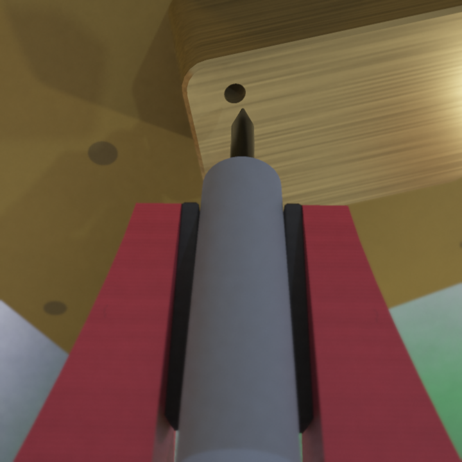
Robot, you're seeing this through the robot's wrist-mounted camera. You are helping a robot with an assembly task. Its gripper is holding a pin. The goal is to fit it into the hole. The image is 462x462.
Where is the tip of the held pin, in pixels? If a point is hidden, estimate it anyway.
(242, 109)
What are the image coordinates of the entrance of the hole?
(234, 93)
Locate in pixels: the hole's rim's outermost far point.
(238, 102)
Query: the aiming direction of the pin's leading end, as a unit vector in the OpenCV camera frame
[0.02, -0.70, 0.71]
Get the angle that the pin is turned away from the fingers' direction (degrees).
15.5°
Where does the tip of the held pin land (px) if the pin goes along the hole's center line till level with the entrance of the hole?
(234, 85)
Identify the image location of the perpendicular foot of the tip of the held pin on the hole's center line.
(242, 117)
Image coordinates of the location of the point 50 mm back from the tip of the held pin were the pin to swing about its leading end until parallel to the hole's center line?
(323, 348)
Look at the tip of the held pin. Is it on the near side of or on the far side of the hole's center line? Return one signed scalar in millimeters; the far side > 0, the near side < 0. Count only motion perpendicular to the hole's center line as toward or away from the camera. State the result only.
-1.6
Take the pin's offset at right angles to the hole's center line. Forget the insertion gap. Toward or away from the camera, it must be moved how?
Away from the camera
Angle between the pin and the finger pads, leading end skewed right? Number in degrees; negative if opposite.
0.0
